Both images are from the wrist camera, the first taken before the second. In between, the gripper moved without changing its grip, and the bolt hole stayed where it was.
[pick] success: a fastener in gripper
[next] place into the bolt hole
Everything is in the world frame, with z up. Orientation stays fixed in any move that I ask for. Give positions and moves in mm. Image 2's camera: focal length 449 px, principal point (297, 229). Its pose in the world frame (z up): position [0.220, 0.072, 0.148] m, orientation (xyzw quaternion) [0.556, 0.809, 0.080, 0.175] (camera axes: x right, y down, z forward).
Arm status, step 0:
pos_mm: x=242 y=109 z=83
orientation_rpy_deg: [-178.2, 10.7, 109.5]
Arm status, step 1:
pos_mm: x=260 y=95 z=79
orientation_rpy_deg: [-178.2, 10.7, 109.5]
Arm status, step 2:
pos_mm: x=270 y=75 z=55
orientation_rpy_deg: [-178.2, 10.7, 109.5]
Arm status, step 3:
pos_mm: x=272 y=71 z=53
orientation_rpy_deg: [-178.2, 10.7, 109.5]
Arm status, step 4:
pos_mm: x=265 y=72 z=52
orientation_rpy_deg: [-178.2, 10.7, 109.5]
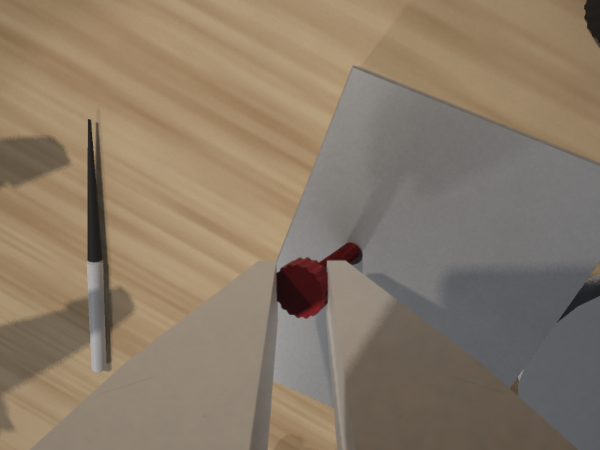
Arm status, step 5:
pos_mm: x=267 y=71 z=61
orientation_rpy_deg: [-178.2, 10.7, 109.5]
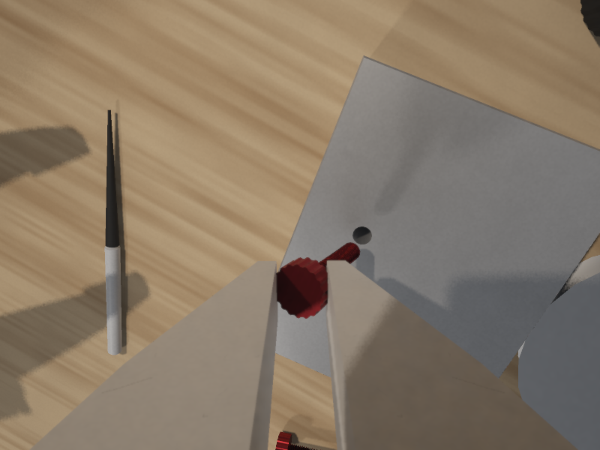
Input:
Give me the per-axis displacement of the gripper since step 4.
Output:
x=2 y=-1 z=9
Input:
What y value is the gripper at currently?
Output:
71 mm
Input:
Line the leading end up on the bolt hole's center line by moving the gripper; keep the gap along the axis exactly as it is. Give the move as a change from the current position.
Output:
x=-2 y=2 z=0
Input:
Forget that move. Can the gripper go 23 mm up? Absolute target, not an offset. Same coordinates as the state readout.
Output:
x=267 y=71 z=84
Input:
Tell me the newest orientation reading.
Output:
[-178.2, 10.7, 109.5]
